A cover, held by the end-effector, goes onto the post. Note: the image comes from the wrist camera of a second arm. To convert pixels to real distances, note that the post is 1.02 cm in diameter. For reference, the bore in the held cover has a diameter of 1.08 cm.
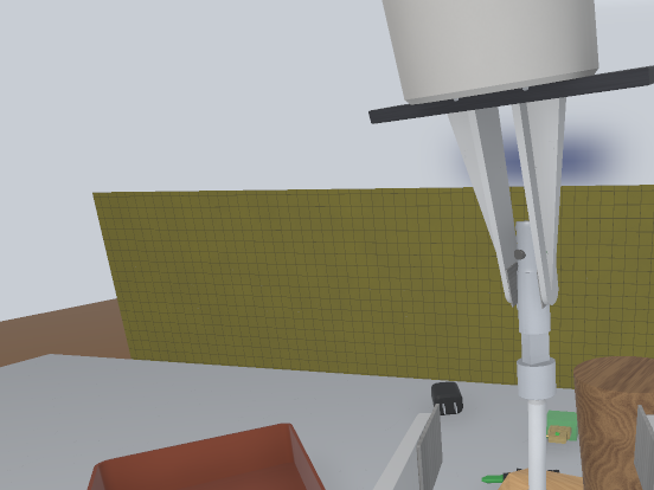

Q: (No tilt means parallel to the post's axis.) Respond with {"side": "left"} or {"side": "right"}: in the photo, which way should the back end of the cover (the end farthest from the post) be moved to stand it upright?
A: {"side": "right"}
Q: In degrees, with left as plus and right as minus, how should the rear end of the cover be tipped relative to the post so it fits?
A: -1.9°
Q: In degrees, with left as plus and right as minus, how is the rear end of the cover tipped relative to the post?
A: +1.9°
